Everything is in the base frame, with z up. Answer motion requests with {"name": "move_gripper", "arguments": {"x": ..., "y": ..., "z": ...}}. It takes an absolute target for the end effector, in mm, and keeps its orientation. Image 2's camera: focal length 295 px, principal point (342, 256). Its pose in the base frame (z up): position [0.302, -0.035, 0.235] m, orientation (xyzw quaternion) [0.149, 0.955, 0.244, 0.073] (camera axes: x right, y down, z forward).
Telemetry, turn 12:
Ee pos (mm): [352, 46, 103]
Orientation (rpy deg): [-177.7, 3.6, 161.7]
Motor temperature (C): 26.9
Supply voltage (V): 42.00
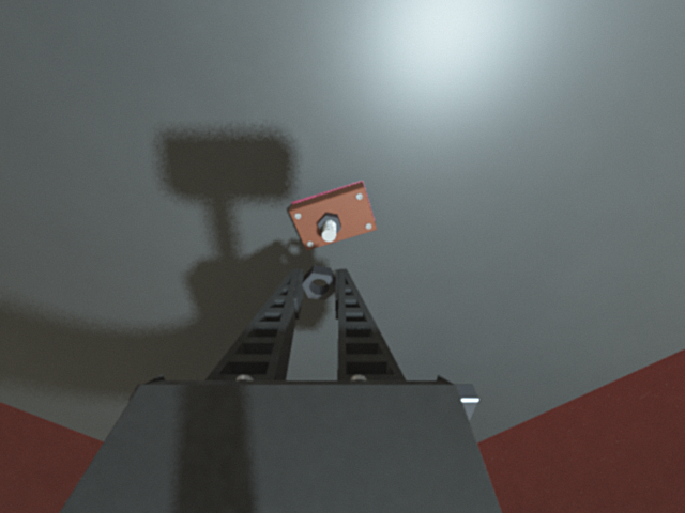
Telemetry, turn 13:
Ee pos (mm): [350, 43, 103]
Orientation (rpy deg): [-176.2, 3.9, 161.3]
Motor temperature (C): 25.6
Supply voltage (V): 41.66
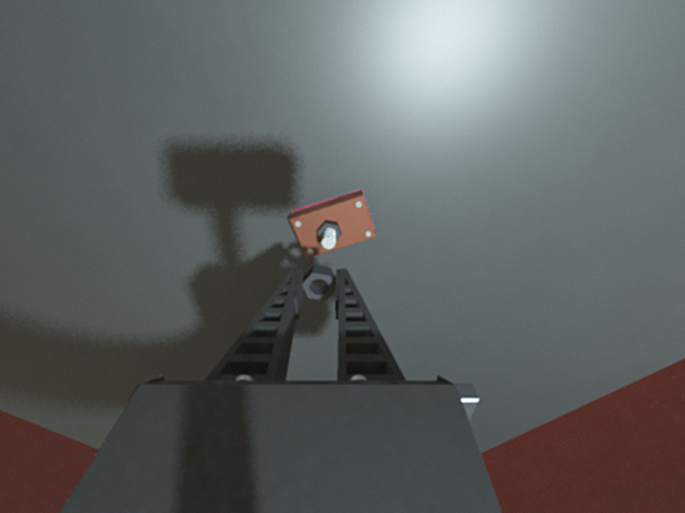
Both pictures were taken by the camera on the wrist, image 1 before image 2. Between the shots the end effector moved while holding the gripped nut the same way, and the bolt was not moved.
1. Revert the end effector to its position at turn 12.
{"name": "move_gripper", "arguments": {"x": 352, "y": 46, "z": 103}}
